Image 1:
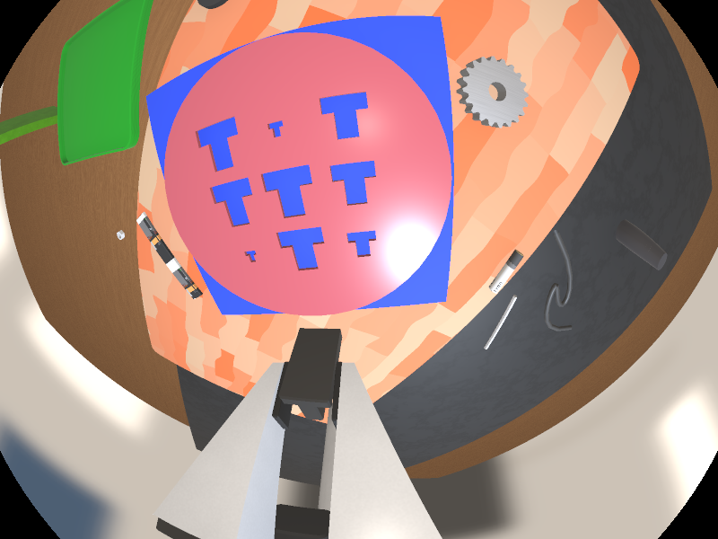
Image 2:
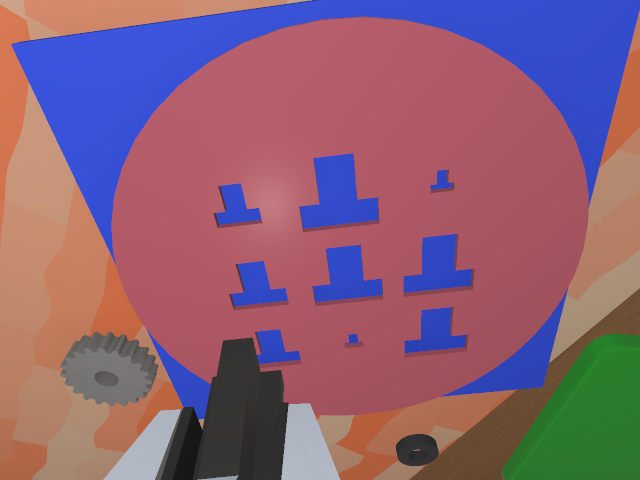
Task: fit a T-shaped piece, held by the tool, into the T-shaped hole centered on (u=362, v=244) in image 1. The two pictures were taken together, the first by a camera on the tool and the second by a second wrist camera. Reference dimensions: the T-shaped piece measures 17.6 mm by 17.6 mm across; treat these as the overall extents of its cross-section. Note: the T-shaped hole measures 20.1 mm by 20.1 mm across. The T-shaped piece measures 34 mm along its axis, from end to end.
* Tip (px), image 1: (323, 341)
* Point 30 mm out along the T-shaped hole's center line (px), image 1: (361, 267)
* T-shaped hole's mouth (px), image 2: (234, 205)
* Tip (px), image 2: (244, 361)
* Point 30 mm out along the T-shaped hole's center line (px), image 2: (222, 244)
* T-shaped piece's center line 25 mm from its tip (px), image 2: (233, 458)
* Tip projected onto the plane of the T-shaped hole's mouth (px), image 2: (270, 201)
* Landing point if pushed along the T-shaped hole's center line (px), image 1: (341, 246)

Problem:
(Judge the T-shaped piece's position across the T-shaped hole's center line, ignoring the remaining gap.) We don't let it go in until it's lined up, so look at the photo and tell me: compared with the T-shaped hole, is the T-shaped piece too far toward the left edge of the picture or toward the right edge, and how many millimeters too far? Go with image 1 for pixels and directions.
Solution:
Toward the left edge, 15.2 mm

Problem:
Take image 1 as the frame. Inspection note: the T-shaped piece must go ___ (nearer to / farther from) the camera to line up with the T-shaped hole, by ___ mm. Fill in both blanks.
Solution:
Nearer to, 3.9 mm

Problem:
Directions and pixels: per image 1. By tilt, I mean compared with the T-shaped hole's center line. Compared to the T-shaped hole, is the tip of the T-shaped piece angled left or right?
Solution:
Right.
